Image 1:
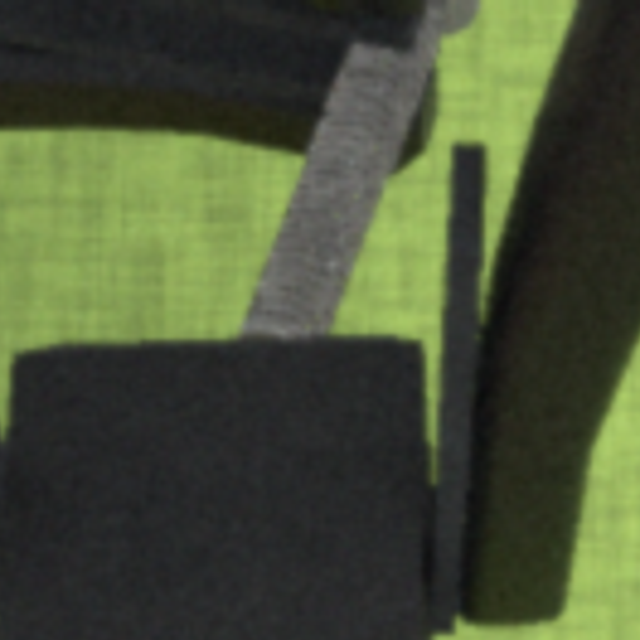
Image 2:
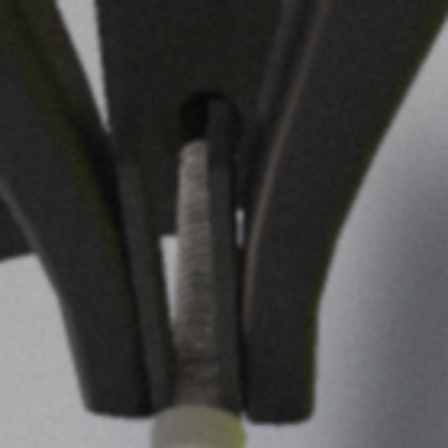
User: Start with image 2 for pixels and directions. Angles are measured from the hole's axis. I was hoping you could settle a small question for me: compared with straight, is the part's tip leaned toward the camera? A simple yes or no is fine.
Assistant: Yes

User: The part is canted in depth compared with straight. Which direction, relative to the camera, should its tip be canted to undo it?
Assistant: Away from the camera
